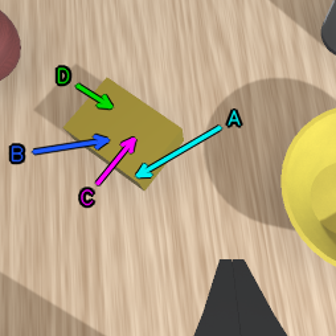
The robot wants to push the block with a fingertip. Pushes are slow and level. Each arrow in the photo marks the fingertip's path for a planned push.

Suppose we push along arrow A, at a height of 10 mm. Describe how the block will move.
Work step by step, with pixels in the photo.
The push goes from (219, 128) to (138, 175).
In the photo, it goes mostly left.
The center of mass is at (125, 134).
The push's line passes below the center of mass.
Pushing left, below the center of mass, turns it clockwise.
Answer: It slides, and turns clockwise by about 15° (seen from above).
